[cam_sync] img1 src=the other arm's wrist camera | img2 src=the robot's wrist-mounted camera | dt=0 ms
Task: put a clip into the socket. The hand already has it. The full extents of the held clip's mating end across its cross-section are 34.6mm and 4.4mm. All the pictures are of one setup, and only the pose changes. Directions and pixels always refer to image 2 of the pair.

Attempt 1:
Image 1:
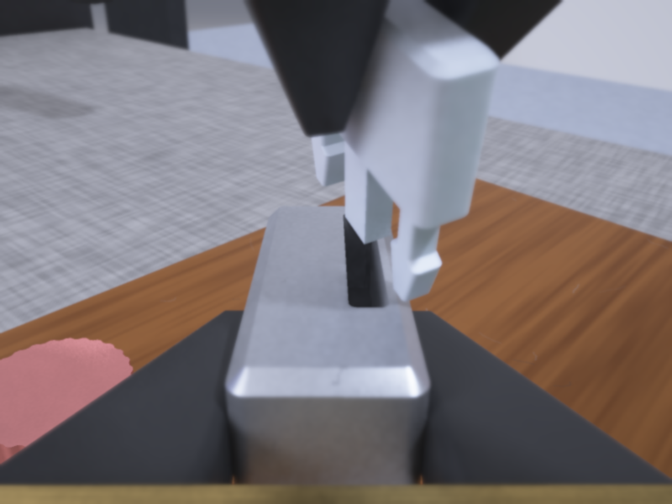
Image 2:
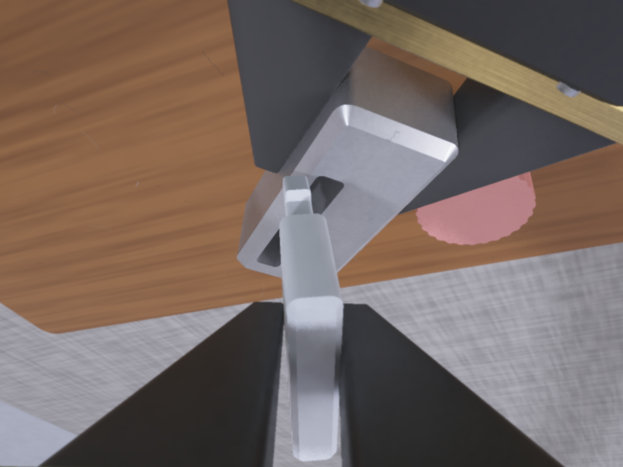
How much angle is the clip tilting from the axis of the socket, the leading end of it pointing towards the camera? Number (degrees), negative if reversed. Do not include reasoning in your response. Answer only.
-19

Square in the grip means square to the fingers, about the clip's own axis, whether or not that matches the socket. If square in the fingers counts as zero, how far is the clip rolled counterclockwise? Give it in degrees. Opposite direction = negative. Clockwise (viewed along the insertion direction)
1
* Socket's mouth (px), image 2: (295, 227)
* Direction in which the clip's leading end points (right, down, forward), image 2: [-0.09, -0.63, 0.77]

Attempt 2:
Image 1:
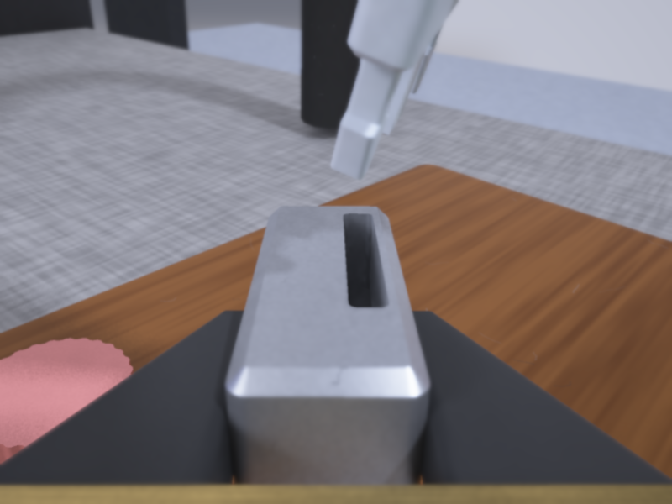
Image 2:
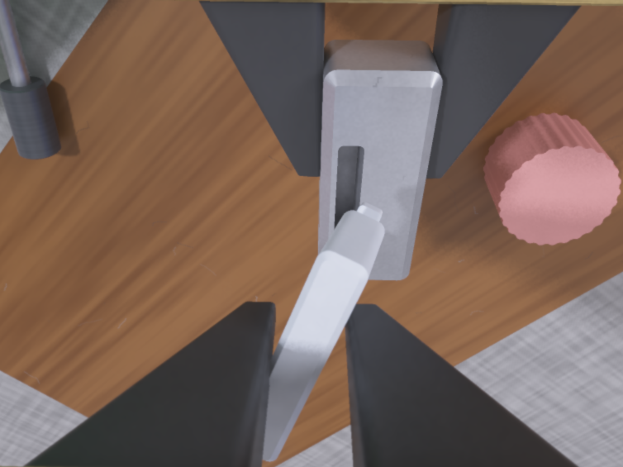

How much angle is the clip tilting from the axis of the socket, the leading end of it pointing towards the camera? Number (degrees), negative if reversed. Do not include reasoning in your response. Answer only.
-21

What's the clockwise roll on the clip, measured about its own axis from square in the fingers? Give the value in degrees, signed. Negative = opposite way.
21
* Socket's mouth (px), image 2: (347, 212)
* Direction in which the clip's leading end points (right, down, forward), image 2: [0.25, -0.35, 0.90]

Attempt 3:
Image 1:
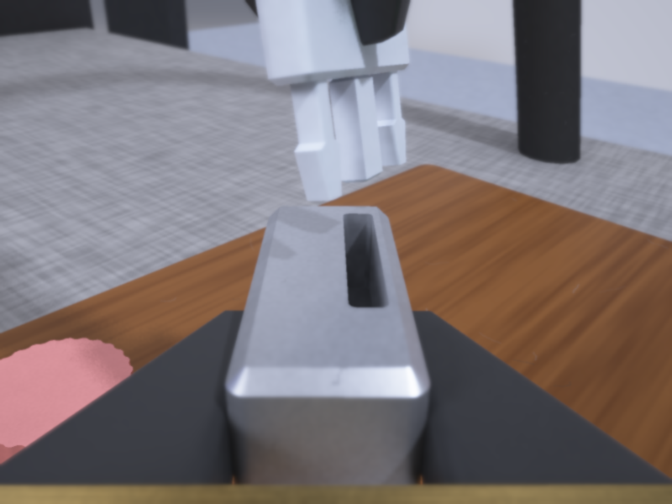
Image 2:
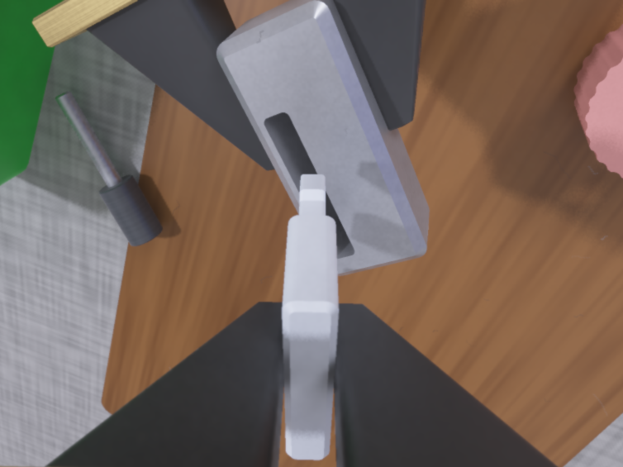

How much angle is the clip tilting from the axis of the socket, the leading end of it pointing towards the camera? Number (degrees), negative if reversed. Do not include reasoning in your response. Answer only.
1

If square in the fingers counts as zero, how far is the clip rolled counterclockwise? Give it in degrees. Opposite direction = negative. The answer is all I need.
0
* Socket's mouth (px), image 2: (311, 191)
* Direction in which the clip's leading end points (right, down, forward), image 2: [0.02, -0.65, 0.76]

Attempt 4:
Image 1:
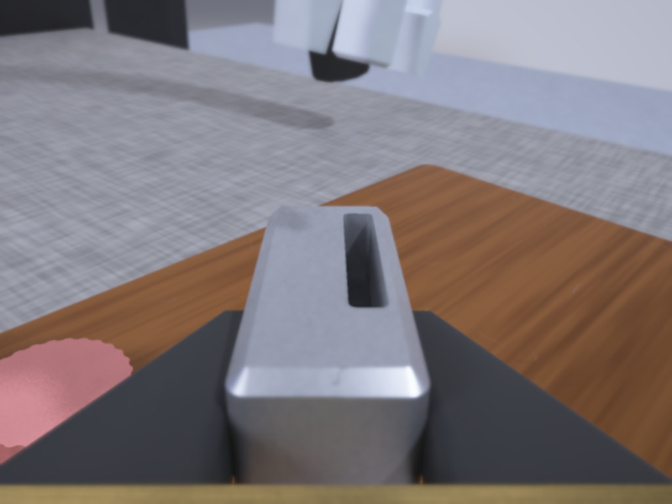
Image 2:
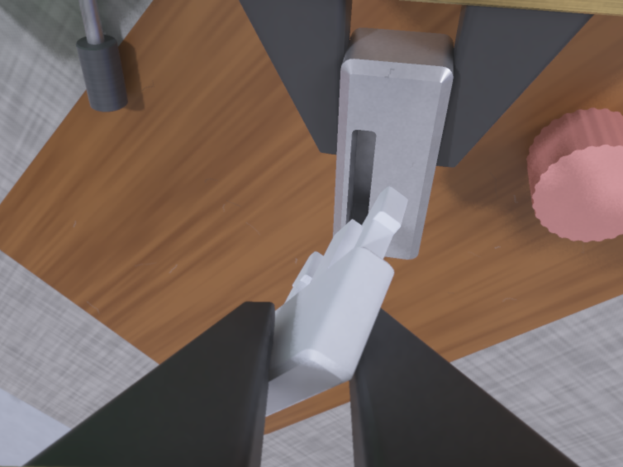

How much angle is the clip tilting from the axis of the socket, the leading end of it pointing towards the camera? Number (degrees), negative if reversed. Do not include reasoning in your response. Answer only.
7

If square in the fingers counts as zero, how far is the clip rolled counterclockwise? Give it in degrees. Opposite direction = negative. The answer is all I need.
-28
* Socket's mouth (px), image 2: (359, 191)
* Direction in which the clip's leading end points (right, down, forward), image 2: [0.39, -0.72, 0.57]

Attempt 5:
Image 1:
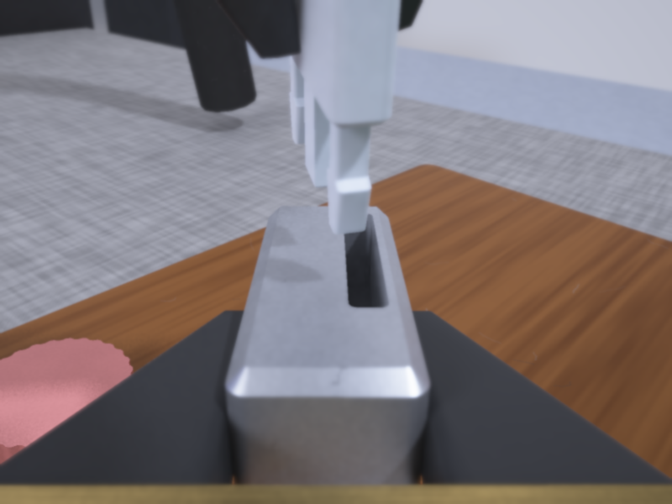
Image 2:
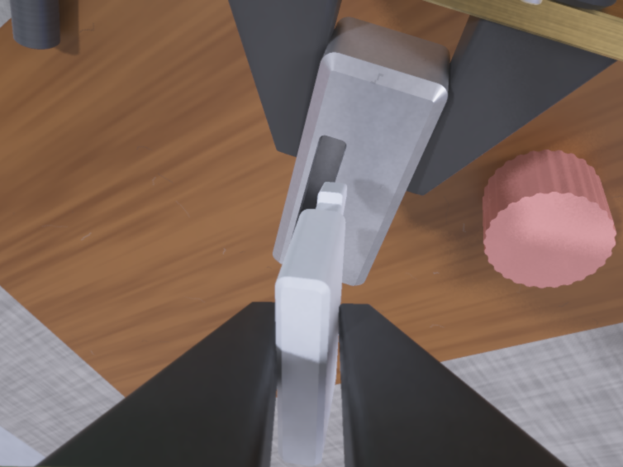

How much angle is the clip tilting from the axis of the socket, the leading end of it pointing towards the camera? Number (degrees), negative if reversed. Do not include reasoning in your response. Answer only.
-11

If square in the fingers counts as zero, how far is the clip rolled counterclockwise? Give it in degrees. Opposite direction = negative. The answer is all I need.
0
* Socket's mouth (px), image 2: (314, 203)
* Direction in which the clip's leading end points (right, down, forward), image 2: [0.17, -0.54, 0.82]
